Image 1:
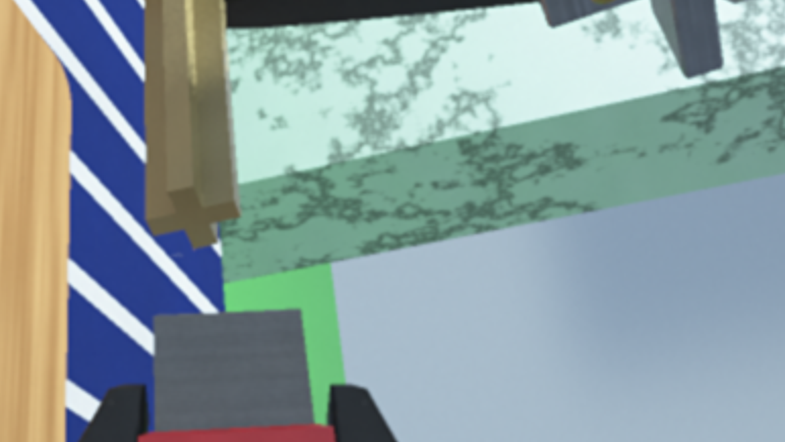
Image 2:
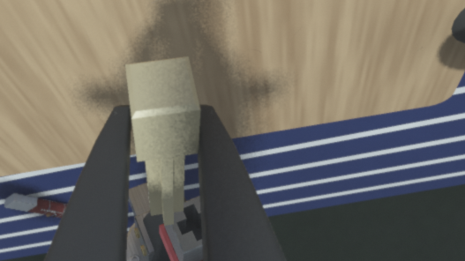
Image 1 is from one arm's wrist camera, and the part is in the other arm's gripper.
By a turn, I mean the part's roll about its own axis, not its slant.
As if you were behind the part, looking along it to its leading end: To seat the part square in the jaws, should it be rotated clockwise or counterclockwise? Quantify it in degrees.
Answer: 7.8° clockwise
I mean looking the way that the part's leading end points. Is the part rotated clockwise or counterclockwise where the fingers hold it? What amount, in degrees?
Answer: 7.8° counterclockwise
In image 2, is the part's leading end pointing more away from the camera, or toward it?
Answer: away
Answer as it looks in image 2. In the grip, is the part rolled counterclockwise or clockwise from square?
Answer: counterclockwise
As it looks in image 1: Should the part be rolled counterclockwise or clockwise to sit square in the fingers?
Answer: counterclockwise
